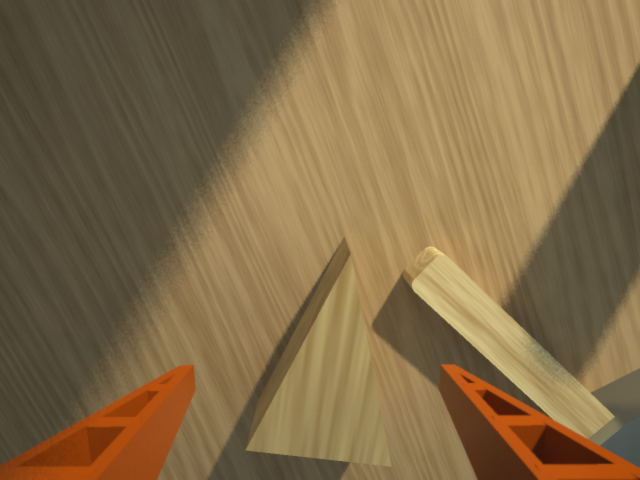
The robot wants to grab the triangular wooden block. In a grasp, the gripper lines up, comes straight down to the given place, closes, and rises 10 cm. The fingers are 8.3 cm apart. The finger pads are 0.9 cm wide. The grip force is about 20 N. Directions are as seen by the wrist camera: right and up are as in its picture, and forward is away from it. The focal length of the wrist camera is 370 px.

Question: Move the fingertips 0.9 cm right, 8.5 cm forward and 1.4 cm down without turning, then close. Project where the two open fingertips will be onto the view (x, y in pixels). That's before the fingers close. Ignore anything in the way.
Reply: (260, 346) and (406, 346)

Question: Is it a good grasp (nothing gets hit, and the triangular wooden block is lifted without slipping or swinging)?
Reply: Yes.
